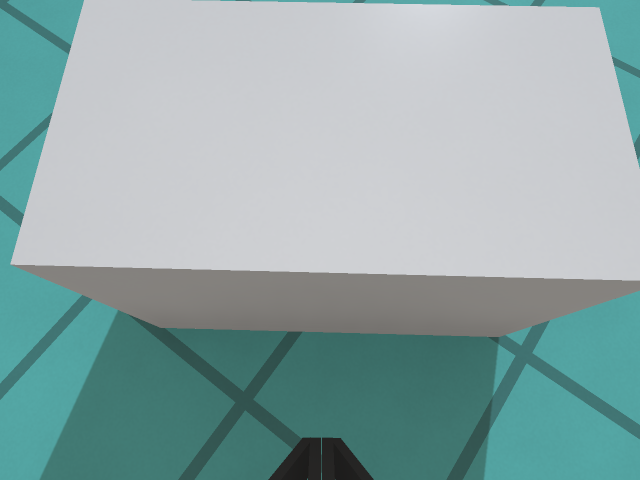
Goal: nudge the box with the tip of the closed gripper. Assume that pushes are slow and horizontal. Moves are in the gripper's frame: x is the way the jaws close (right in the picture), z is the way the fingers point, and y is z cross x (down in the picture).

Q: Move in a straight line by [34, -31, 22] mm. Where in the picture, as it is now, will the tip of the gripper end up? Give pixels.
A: [464, 277]

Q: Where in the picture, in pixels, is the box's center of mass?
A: [333, 201]

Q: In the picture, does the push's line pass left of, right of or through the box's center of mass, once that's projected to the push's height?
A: Right of it

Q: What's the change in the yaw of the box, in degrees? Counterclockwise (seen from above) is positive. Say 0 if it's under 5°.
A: 17

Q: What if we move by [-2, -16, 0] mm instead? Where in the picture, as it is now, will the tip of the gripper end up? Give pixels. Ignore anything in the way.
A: [312, 383]
